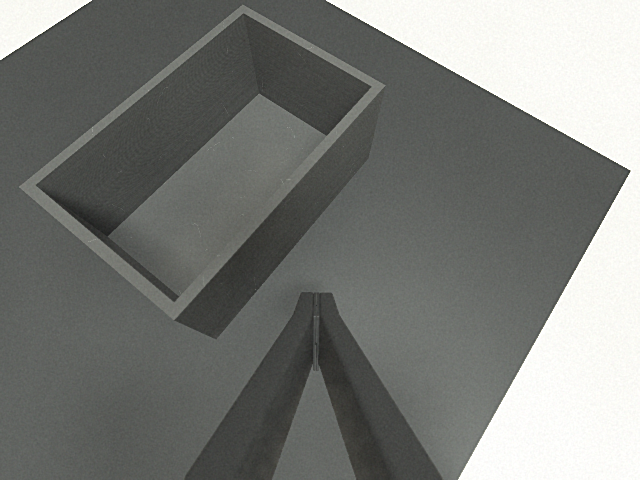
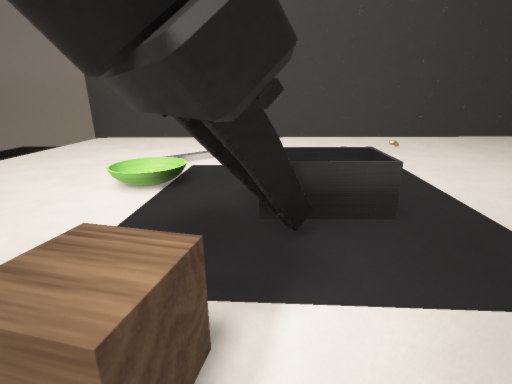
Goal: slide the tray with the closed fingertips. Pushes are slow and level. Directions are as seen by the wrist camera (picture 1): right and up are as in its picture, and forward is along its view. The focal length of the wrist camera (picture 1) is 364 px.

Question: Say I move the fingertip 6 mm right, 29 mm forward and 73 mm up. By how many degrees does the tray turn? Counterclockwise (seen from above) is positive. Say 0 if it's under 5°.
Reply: 16

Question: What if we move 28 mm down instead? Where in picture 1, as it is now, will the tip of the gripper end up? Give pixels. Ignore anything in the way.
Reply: (316, 385)

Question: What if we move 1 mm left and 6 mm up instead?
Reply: (312, 303)

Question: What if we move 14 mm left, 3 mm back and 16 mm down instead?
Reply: (282, 359)
